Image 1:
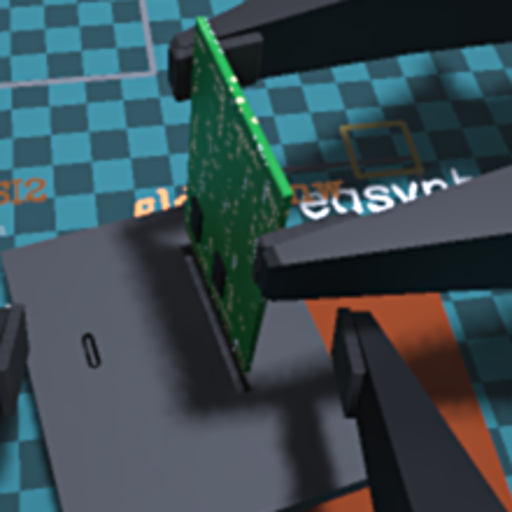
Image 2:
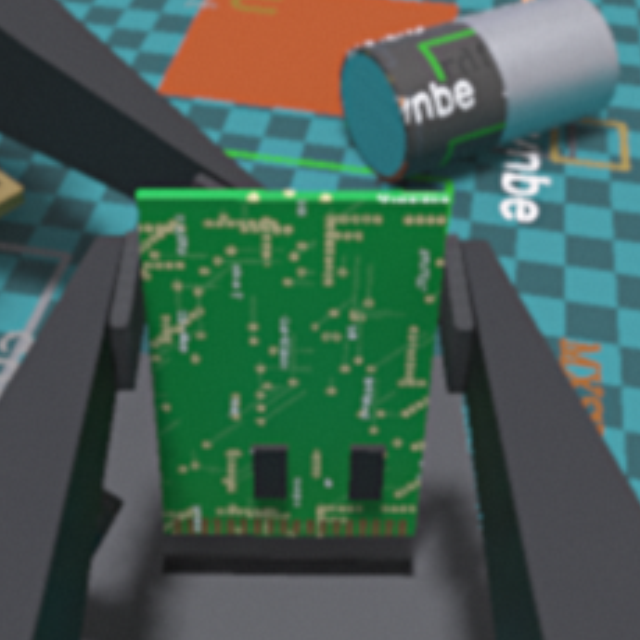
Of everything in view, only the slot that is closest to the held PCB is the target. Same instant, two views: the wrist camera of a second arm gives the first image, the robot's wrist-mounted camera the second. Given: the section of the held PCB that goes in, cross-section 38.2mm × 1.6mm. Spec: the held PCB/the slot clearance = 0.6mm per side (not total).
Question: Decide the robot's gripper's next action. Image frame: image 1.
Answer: It's lined up and straight, so slide it straight in.
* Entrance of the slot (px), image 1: (214, 313)
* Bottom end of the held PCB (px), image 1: (215, 296)
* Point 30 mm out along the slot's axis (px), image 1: (223, 246)
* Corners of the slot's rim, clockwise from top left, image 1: (181, 245), (192, 242), (251, 390), (239, 393)
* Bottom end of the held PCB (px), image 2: (289, 530)
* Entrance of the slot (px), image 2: (287, 565)
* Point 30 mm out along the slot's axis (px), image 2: (288, 439)
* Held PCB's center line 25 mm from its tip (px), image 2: (290, 421)
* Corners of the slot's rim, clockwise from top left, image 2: (163, 556), (412, 558), (413, 574), (161, 572)
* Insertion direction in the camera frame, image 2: [-0.01, 0.84, 0.55]
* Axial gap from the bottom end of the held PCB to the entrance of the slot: 8.5 mm
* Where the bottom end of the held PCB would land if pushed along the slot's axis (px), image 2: (289, 564)
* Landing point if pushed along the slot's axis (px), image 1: (213, 313)
